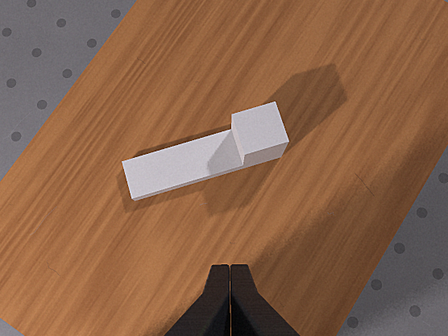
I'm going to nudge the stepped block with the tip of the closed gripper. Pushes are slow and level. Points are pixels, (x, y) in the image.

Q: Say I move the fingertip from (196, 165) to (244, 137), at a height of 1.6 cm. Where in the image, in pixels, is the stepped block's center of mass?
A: (225, 149)

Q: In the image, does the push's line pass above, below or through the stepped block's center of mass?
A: Through it

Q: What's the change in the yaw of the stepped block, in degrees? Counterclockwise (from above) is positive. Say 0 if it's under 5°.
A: 0
